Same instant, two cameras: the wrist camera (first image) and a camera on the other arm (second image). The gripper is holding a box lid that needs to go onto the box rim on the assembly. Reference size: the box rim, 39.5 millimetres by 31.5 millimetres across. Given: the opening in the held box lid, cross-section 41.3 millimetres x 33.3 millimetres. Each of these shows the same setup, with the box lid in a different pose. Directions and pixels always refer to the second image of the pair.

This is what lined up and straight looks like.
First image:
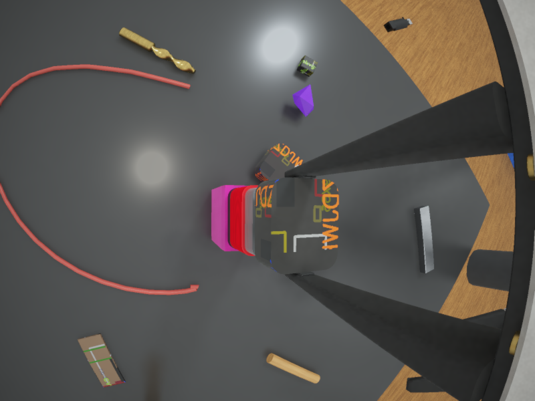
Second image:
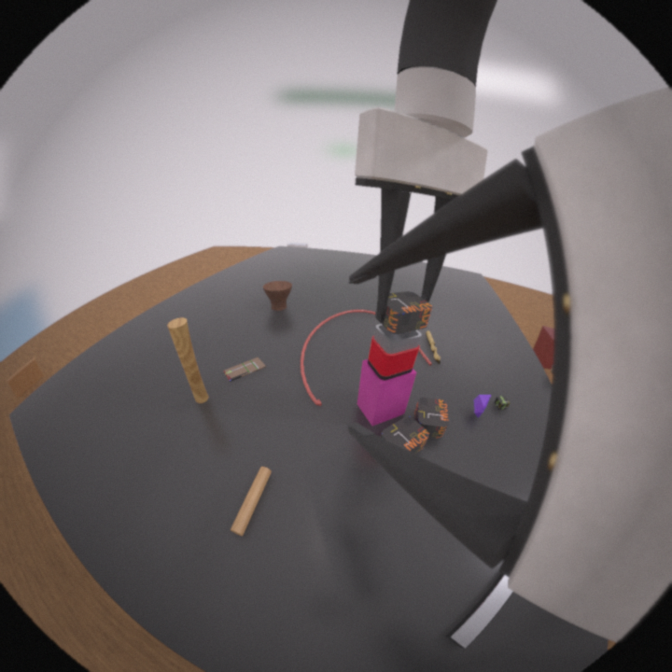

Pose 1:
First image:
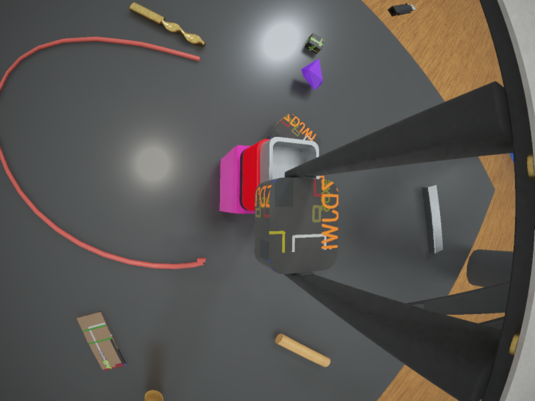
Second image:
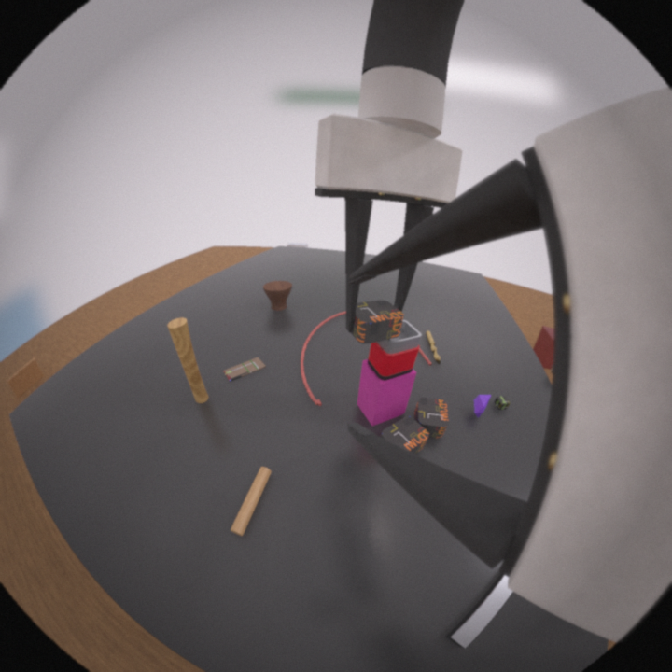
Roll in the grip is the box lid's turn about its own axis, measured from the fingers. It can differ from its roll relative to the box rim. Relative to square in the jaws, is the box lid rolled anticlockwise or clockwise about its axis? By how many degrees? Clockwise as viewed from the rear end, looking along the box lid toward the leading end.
0°
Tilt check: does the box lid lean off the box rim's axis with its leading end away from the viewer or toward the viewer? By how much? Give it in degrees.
toward, 2°
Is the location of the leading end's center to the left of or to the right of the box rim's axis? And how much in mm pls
left, 25 mm
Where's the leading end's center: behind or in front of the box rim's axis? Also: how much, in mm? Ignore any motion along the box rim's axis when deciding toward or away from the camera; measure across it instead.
in front, 13 mm
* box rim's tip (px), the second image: [398, 330]

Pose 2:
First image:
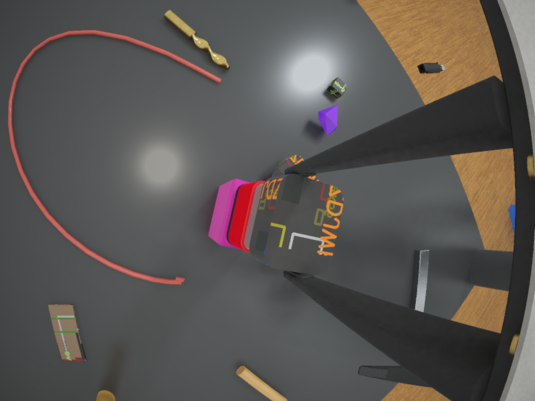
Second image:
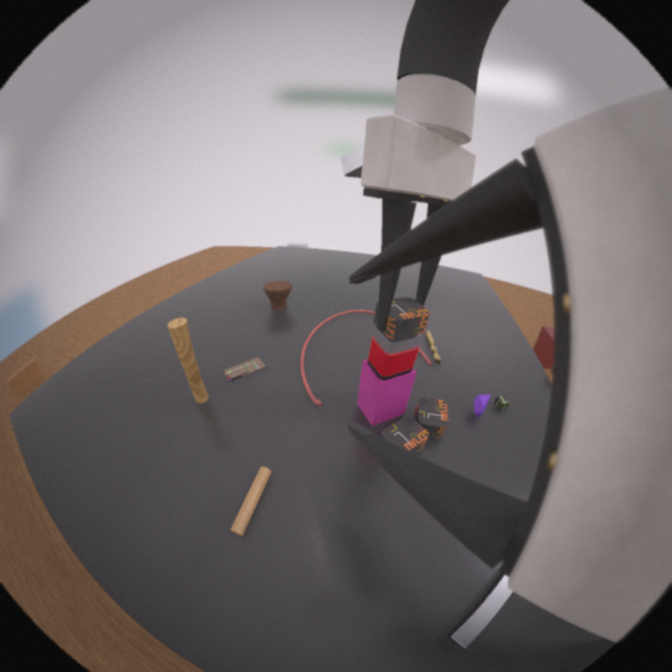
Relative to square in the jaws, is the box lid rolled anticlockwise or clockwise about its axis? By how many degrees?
clockwise, 13°
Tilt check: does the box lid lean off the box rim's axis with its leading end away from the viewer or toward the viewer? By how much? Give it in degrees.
0°
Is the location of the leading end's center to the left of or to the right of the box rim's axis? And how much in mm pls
0 mm
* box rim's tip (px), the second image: [398, 330]

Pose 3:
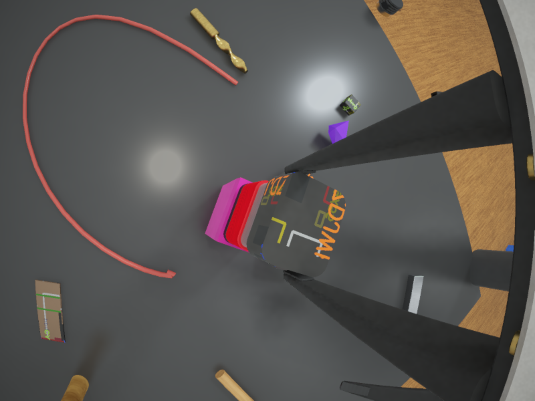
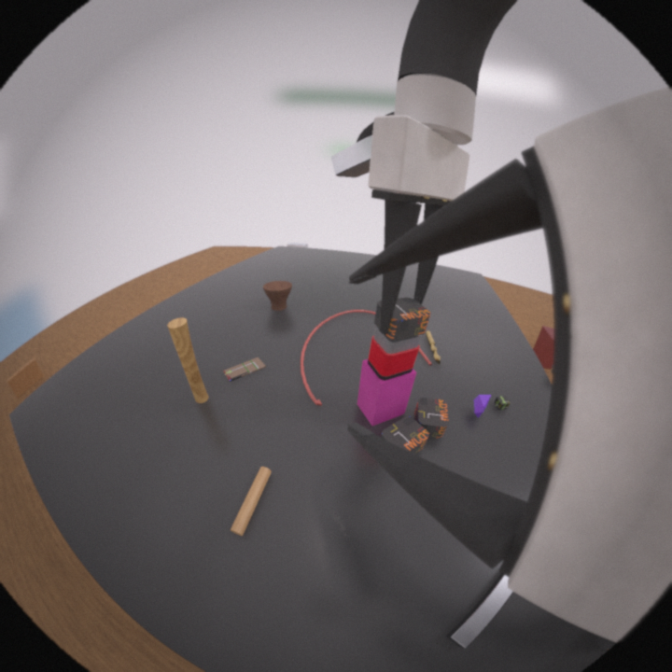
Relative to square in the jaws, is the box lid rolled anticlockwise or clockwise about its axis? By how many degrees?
clockwise, 21°
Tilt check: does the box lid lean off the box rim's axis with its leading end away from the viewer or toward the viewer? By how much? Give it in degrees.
0°
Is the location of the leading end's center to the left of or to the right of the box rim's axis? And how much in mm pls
0 mm
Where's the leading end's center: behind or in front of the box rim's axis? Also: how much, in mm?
0 mm
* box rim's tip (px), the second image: [398, 330]
